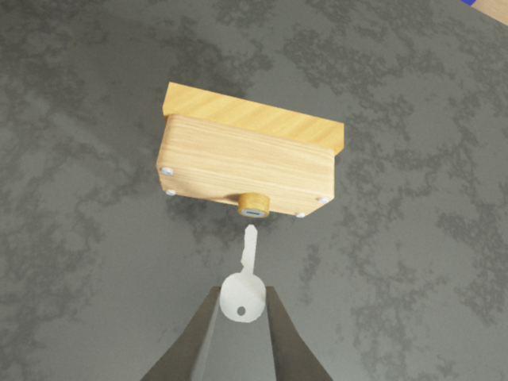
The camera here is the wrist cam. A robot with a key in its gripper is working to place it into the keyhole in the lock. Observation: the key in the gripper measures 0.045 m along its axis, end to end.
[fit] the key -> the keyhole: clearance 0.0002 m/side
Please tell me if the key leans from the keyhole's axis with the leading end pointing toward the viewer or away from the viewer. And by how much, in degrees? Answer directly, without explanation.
7° away

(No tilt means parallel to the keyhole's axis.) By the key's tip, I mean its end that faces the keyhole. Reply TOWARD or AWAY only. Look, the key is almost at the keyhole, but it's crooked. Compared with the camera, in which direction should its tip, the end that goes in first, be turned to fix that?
TOWARD

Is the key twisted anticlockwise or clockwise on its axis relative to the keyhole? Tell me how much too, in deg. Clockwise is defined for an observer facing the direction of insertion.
Hard to tell from this view: somewhere between 7° anticlockwise and 43° anticlockwise. A closer look or another angle would help.

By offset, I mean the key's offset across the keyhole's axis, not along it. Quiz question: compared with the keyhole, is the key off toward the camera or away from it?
Toward it

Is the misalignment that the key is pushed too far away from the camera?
No
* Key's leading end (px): (251, 225)
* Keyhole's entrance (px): (252, 213)
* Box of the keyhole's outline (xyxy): [246, 211, 259, 214]
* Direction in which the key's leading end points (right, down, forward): [0.11, -0.88, 0.46]
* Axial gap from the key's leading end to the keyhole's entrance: 7.9 mm
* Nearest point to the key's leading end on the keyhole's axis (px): (251, 227)
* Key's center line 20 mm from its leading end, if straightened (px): (246, 265)
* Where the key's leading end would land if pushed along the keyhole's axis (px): (252, 211)
